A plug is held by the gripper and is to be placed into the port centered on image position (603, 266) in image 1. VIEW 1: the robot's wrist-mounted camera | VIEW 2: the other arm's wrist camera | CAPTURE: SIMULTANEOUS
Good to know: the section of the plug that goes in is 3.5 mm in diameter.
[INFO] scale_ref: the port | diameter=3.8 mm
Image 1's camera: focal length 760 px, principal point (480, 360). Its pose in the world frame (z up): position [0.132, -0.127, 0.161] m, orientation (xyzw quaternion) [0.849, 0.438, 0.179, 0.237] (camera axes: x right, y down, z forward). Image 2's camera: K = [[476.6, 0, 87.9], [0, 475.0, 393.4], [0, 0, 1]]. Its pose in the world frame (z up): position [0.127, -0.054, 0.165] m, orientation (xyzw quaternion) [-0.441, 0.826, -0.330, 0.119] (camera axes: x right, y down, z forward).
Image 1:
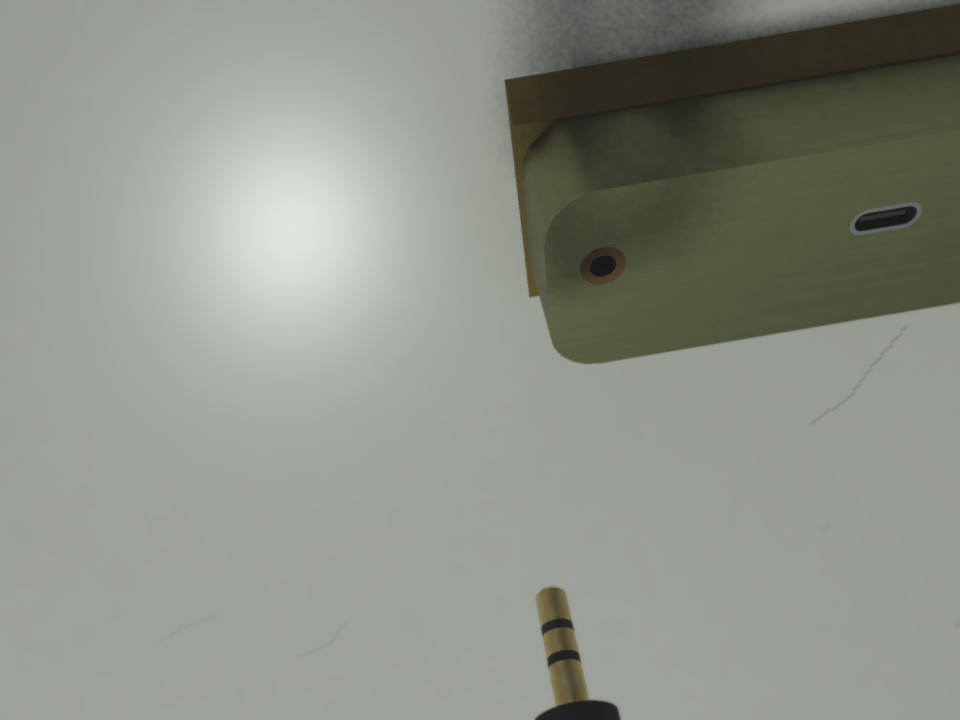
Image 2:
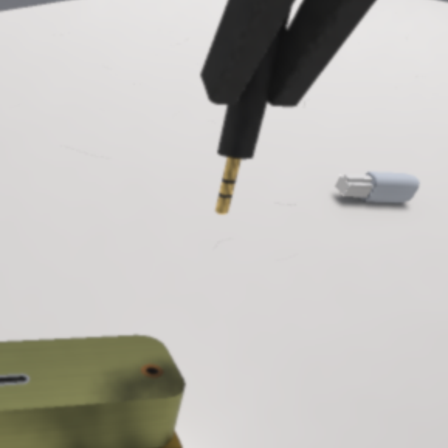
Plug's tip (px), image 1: (549, 591)
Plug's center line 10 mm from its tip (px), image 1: (567, 678)
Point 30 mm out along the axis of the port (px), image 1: (665, 426)
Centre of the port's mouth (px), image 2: (152, 370)
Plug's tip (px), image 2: (221, 213)
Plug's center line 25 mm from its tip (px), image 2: (247, 102)
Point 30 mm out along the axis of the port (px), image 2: (169, 275)
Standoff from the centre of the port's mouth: 41.4 mm
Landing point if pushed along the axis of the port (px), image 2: (189, 345)
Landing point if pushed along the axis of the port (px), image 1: (499, 344)
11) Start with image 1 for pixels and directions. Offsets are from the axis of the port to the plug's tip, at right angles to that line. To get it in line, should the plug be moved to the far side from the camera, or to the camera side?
To the camera side, 9.1 mm.
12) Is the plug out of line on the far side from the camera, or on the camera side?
On the far side from the camera, 9.1 mm.
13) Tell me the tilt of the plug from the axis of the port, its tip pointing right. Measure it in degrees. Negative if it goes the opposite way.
0
